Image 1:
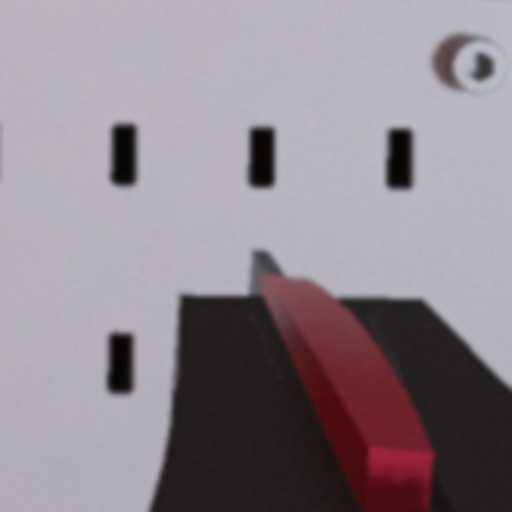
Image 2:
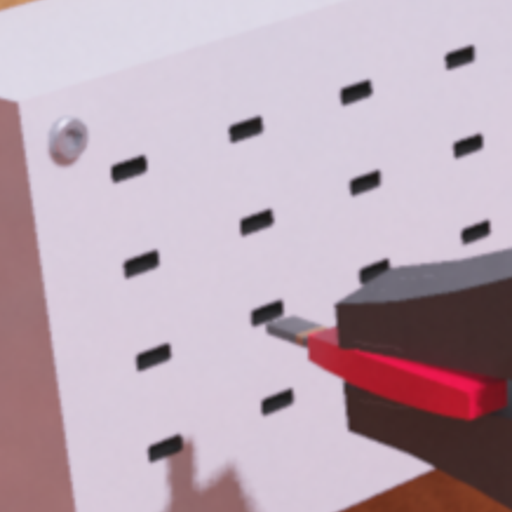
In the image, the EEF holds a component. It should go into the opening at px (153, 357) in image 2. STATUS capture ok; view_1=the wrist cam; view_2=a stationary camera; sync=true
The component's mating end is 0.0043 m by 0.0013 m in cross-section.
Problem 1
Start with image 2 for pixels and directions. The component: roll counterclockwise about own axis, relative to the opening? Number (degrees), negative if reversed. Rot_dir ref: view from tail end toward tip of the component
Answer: -3.6

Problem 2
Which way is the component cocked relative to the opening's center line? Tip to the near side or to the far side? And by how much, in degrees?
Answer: near side, 1.2°

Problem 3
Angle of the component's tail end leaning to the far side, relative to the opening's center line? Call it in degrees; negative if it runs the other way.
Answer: 1.2

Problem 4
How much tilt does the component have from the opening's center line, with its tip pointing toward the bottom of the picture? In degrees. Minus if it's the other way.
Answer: -2.1

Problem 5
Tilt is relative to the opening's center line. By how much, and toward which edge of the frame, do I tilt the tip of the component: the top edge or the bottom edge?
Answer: 2.1° toward the bottom edge
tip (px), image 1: (258, 279)
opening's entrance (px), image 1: (123, 154)
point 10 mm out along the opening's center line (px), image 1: (143, 186)
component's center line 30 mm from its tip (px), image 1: (375, 472)
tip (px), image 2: (279, 324)
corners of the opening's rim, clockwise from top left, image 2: (136, 355), (168, 343), (170, 358), (138, 371)
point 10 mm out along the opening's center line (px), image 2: (208, 374)
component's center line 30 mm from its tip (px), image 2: (464, 390)
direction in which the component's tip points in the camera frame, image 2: [-0.72, -0.24, 0.65]
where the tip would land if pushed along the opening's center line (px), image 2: (173, 292)
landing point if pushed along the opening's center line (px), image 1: (204, 204)

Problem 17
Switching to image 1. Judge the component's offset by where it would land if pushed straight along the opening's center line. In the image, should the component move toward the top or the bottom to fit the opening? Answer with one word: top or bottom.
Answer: top
